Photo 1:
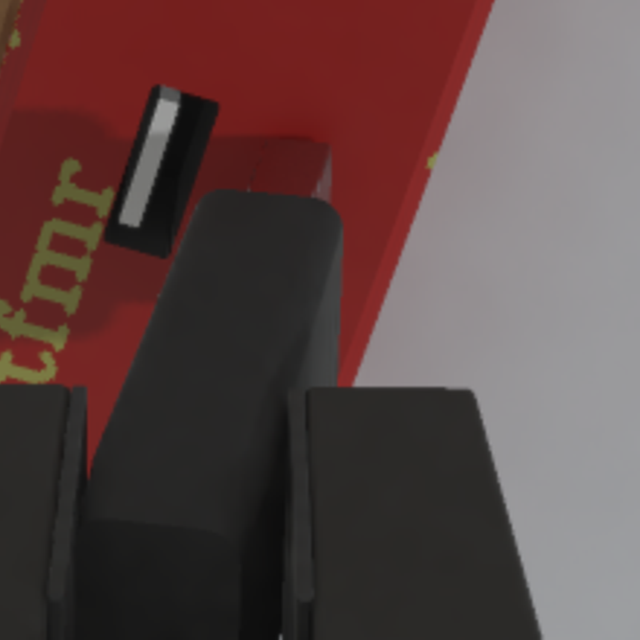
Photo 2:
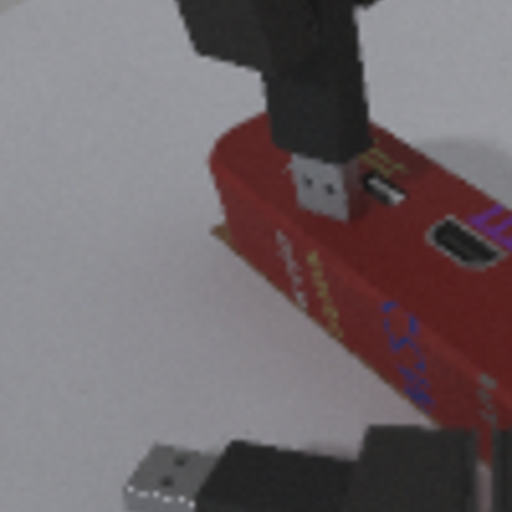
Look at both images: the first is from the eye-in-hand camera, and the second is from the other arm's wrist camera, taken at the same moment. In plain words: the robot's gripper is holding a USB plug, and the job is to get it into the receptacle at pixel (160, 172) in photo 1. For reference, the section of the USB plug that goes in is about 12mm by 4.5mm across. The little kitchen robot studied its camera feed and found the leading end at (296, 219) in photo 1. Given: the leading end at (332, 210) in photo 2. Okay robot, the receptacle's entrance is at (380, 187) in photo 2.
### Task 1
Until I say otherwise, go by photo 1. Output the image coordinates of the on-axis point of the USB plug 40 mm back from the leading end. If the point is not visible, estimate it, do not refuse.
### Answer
(179, 580)

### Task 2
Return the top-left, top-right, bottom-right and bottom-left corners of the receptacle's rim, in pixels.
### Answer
(152, 82), (221, 102), (168, 260), (100, 241)

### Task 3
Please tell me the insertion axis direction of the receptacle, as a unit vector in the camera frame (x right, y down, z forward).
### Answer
[-0.01, -0.30, 0.95]

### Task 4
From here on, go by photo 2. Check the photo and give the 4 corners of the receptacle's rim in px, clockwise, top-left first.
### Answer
(350, 180), (373, 168), (411, 195), (388, 207)

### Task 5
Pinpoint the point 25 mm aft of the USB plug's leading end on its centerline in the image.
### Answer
(312, 75)

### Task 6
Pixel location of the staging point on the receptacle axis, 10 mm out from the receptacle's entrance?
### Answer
(368, 139)

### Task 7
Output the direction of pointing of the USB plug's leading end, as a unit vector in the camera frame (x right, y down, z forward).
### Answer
[0.07, 0.92, 0.38]

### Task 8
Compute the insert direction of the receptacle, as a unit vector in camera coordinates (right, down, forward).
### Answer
[0.14, 0.86, 0.49]

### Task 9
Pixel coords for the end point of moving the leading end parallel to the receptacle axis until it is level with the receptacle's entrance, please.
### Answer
(333, 212)

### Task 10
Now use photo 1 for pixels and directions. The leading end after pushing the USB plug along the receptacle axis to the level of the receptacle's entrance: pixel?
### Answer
(297, 215)

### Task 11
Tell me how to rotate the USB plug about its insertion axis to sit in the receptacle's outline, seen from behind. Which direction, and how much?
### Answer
Clockwise, 16 degrees

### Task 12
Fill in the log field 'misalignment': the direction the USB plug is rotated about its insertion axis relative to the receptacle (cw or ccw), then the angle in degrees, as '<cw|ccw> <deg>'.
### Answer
ccw 16

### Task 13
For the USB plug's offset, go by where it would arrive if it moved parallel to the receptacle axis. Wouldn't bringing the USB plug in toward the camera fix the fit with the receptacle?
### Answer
Yes

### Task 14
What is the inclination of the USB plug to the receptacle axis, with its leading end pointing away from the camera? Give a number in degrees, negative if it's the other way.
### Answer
-1

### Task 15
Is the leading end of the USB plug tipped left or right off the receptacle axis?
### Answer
Right

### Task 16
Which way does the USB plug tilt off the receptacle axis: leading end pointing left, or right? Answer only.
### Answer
Right

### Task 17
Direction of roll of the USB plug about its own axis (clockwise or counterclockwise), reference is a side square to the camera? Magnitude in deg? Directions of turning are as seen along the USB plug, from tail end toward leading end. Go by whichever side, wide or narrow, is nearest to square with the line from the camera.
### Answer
Counterclockwise, 14°

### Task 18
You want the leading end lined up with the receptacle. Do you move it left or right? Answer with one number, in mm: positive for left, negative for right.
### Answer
9.4

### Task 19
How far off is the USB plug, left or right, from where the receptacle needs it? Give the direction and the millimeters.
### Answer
9.4 mm right

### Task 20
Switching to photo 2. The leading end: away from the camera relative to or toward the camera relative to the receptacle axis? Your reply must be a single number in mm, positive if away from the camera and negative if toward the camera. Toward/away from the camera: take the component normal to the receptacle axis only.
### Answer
-3.7

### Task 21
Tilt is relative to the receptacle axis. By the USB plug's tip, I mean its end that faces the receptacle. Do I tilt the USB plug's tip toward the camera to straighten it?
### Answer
No.

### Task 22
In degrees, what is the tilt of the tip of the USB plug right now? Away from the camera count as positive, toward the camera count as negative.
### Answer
-6°
